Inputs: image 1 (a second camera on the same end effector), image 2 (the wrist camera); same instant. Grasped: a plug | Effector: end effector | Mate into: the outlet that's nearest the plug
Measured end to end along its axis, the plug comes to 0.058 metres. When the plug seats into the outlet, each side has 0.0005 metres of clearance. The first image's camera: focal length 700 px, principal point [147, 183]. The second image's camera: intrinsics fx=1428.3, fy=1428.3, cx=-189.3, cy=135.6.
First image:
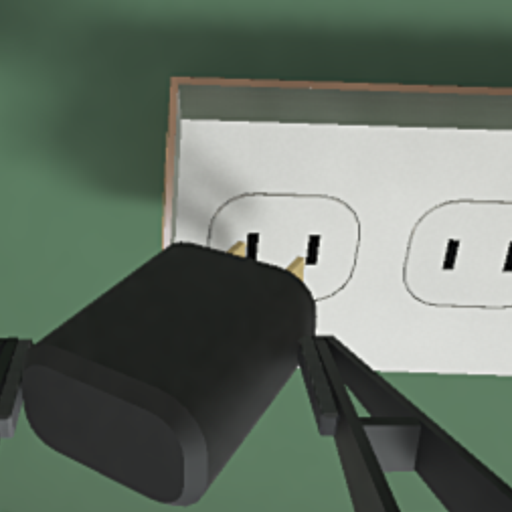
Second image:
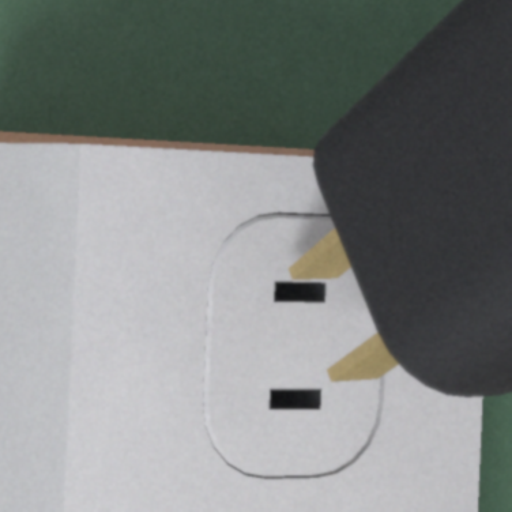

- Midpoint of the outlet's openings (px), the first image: [282, 249]
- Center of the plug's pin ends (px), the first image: [271, 262]
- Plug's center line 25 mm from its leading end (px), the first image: [211, 320]
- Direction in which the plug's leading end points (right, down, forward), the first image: [0.55, -0.32, 0.77]
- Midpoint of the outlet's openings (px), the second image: [297, 345]
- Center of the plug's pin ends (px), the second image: [330, 324]
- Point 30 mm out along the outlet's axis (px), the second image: [489, 388]
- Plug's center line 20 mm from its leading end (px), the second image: [438, 240]
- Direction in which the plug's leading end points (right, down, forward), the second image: [-0.27, 0.54, 0.80]
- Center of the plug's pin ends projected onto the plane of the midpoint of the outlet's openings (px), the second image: [298, 318]
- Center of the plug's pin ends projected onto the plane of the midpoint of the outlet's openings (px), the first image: [266, 248]
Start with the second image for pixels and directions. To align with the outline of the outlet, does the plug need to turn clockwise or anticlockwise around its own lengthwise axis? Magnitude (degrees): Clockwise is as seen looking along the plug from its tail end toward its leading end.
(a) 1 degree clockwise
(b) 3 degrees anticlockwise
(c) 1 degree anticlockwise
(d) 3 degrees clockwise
d
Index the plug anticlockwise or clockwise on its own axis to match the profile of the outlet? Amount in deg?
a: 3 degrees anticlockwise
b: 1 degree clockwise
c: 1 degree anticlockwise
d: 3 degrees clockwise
d
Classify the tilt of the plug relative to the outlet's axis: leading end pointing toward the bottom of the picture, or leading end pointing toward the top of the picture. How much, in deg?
Down, 32 degrees
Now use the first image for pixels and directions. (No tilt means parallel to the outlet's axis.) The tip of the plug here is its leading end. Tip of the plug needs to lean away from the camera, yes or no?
No
